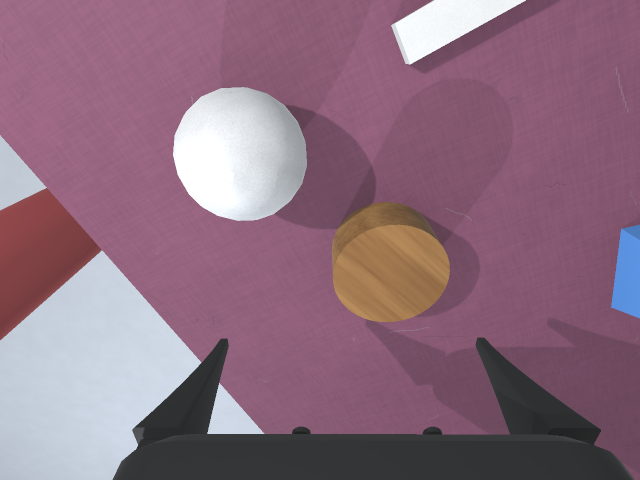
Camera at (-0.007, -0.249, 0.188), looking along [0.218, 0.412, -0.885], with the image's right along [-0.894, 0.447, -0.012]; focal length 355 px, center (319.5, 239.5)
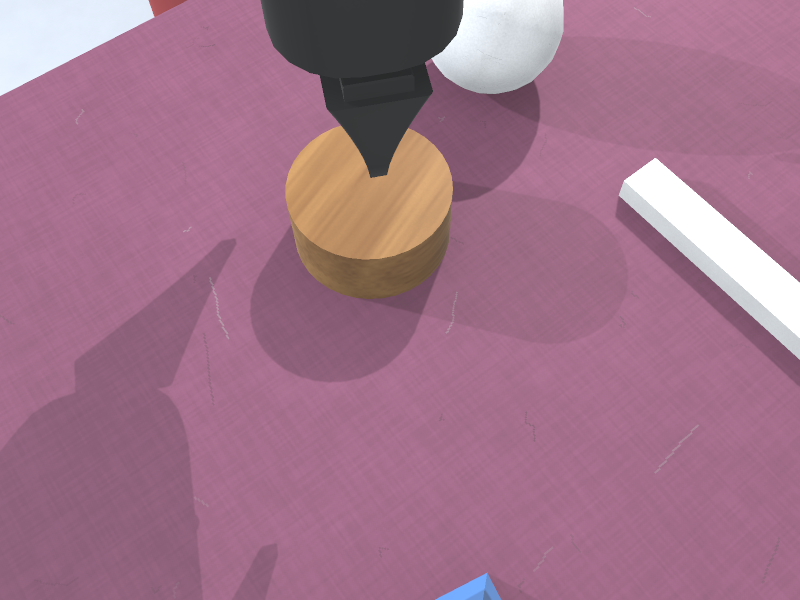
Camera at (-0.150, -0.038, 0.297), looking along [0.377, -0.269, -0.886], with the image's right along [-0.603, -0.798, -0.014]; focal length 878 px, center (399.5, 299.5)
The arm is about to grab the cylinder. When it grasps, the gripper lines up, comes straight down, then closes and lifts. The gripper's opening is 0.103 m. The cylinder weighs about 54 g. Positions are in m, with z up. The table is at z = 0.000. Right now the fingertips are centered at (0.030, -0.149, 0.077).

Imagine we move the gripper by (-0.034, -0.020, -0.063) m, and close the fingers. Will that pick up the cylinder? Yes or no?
No

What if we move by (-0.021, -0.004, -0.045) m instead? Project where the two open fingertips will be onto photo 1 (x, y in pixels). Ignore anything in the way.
(279, 260) and (482, 258)

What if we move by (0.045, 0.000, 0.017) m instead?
(124, 409) and (379, 409)

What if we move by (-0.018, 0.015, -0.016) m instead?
(287, 325) and (511, 324)

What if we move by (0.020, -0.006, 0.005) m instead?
(178, 356) and (429, 356)

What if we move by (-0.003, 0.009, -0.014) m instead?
(252, 331) and (476, 330)

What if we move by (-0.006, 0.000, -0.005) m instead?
(241, 329) and (485, 328)

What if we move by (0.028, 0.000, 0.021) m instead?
(154, 404) and (424, 404)
